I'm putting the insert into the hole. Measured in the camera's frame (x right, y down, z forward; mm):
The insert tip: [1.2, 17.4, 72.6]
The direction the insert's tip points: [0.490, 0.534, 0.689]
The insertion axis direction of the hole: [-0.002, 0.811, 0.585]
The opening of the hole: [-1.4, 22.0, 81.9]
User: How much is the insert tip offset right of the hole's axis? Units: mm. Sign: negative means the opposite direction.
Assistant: 3
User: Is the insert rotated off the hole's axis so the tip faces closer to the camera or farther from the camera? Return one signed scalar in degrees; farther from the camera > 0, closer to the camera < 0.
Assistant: 16
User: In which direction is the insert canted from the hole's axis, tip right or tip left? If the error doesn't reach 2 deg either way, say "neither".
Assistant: Right
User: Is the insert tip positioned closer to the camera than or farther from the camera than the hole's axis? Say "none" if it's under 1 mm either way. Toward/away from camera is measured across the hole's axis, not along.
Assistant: Closer
